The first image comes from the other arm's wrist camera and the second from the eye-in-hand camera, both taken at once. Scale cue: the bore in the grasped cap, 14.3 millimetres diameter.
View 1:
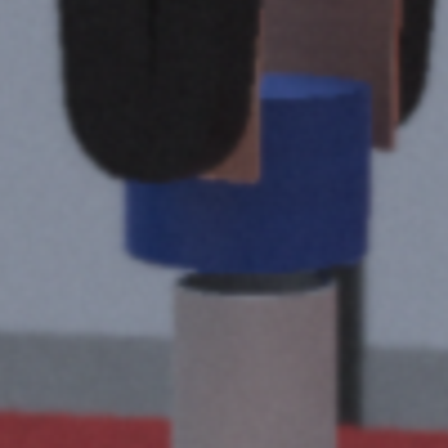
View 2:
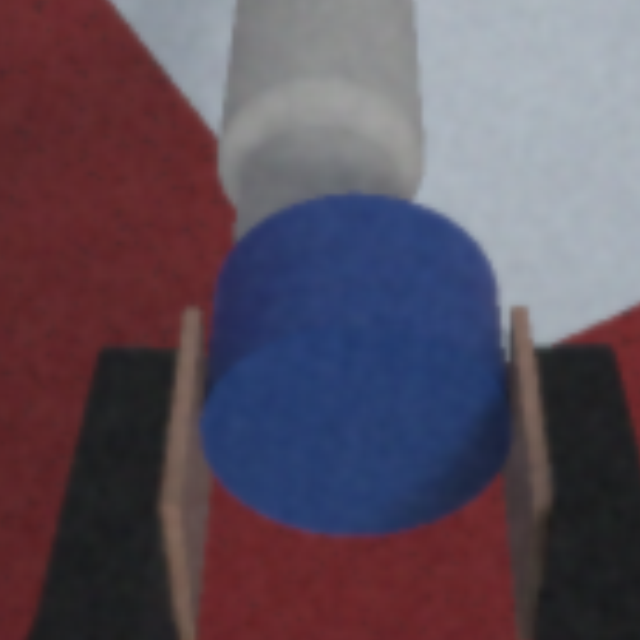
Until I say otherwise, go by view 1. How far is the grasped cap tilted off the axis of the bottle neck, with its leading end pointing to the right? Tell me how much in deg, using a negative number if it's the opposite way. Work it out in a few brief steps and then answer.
Leading end at [247, 251]
10 mm back along its center line: [247, 124]
If it were straight, that would be at [247, 124]
The difference has a component of 0.3 px to the right
At about 12.91 px/mm, that's 0.3 / 12.91 = 0.0 mm
Its back end leans asin(0.0 / 10) = 0° that way
So: 0

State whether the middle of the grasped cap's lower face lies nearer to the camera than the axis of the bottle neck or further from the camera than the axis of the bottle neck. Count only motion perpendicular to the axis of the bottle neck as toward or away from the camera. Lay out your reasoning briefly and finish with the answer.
View 1: leading end at [247, 251], bottle neck at [254, 281]
View 2: leading end at [356, 301], bottle neck at [316, 313]
Let g be the gap along the axis, d the offset away from view 1's camera, and s the offset to the right in view 1
s ≈ -0.6 mm
In view 1 it looks 2.3 mm out along the axis: 0.98 g + 0.18 d = 2.3
In view 2 it looks 2.7 mm across the axis (right is positive): 0.82 d + 0.58 s = 2.7
Solving: g = 1.7 mm, d = 3.7 mm
So: Further
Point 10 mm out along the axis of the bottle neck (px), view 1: [255, 151]
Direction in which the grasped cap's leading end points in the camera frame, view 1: [-0.01, 1.00, 0.08]
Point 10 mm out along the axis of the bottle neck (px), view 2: [314, 413]
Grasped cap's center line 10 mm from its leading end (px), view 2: [356, 404]
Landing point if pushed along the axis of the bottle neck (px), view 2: [356, 286]
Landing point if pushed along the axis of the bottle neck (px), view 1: [247, 272]
